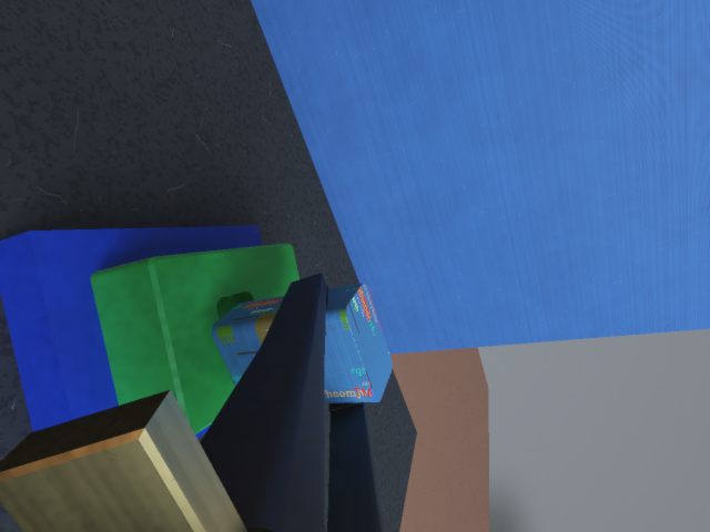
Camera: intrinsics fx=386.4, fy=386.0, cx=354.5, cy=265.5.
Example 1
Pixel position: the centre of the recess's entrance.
(243, 336)

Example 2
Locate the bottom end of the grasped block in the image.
(245, 353)

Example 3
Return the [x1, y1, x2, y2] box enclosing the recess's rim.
[214, 289, 268, 389]

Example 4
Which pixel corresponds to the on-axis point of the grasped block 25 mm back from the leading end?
(289, 349)

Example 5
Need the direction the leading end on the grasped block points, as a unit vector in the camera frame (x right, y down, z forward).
[-0.90, 0.17, 0.40]

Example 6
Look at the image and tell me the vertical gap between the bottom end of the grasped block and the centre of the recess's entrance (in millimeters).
11.2 mm

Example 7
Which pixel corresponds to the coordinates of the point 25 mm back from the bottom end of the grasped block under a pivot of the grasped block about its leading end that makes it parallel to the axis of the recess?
(289, 349)

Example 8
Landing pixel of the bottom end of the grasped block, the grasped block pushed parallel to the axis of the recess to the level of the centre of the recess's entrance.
(227, 355)

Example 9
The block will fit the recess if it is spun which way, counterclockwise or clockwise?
clockwise

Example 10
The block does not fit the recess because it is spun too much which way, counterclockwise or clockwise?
counterclockwise

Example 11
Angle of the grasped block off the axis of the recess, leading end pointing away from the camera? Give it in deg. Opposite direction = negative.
0

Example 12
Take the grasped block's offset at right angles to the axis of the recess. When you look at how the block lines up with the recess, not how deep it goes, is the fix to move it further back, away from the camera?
Yes

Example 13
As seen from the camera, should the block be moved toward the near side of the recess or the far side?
far
